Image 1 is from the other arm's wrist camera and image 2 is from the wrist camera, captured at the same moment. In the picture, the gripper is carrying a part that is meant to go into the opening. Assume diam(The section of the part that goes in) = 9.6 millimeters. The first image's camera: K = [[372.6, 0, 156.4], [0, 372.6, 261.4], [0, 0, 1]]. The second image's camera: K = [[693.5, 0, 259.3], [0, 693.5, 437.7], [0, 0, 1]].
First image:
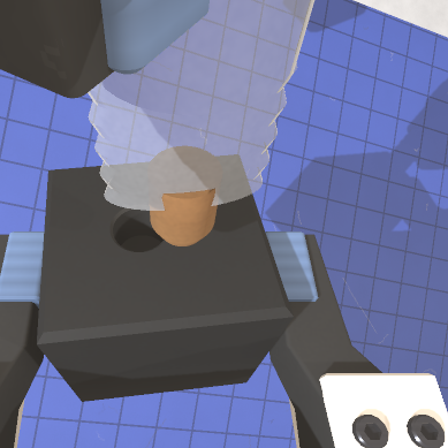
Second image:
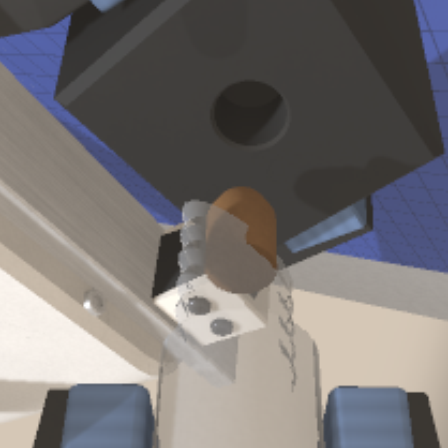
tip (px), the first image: [181, 228]
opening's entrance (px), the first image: [139, 227]
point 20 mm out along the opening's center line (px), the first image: [132, 135]
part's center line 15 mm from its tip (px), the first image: [185, 151]
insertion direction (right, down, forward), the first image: [0.01, 0.54, 0.84]
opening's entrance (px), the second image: [250, 117]
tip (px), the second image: [241, 206]
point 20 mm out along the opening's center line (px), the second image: [250, 225]
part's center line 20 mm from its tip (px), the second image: [240, 317]
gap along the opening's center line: 7.1 mm
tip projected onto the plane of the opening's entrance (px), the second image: [241, 171]
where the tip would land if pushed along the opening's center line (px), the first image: [179, 254]
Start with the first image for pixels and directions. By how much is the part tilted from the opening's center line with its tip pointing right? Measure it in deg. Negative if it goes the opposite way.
1
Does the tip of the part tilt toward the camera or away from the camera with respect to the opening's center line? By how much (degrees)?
0 degrees
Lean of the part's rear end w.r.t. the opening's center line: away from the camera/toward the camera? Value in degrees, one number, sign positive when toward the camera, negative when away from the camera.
0
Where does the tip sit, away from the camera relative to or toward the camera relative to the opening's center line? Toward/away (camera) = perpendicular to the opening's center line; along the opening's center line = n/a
toward
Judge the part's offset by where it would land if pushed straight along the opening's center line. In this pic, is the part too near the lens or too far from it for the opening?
Too near
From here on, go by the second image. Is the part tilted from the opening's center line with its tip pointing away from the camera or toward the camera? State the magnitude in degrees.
1 degree away
